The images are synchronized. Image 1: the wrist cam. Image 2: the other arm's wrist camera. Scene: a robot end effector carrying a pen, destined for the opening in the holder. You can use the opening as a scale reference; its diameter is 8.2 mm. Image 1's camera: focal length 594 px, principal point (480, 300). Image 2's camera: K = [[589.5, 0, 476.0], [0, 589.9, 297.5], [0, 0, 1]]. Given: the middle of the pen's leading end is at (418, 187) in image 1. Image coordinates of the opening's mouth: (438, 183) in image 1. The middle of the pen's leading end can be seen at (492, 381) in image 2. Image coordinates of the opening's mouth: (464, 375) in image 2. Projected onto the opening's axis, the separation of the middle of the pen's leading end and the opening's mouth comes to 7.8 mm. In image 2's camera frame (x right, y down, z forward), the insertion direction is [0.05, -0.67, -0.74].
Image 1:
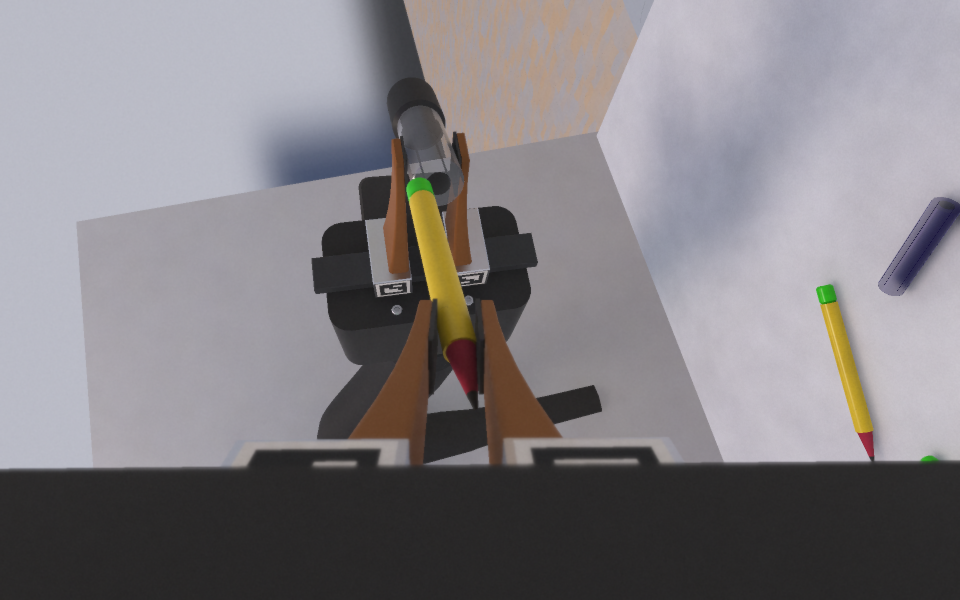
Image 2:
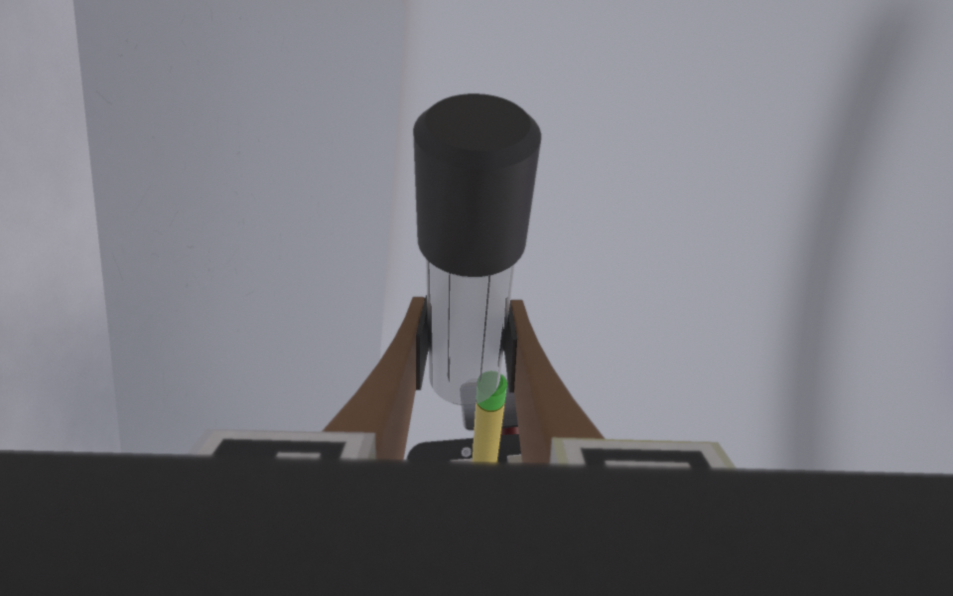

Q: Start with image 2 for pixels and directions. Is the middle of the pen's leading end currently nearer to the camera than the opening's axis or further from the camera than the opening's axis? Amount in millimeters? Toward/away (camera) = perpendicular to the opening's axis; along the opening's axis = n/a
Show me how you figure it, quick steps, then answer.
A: Leading end at (492, 381), opening at (464, 375)
Gap along the axis ≈ 7.8 mm
Pushed straight in, it lands at (494, 363)
Its miss has a component of 14.8 px further from the camera
Scale that way ≈ 3.39 px/mm
Offset = 14.8 / 3.39 = 4.4 mm
Answer: Further, 4.4 mm
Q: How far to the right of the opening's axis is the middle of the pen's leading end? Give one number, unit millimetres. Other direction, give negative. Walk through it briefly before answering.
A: Leading end at (492, 381), opening at (464, 375)
Gap along the axis ≈ 7.8 mm
Pushed straight in, it lands at (494, 363)
Its miss has a component of 28.7 px to the right
Scale that way ≈ 4.12 px/mm
Offset = 28.7 / 4.12 = 7.0 mm
Answer: 7.0
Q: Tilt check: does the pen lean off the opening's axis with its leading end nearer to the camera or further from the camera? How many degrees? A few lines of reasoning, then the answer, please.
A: Leading end at (492, 381)
30 mm back along its center line: (486, 436)
If it were straight, that would be at (485, 439)
The difference has a component of 2.7 px further from the camera
At about 3.07 px/mm, that's 2.7 / 3.07 = 0.9 mm
Its tail end leans asin(0.9 / 30) = 2° that way, so its leading end points nearer to the camera
Answer: Nearer, 2°
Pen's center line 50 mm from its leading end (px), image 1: (444, 285)
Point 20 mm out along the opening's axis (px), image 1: (449, 217)
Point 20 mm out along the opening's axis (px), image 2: (462, 418)
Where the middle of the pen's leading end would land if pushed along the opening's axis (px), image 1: (415, 175)
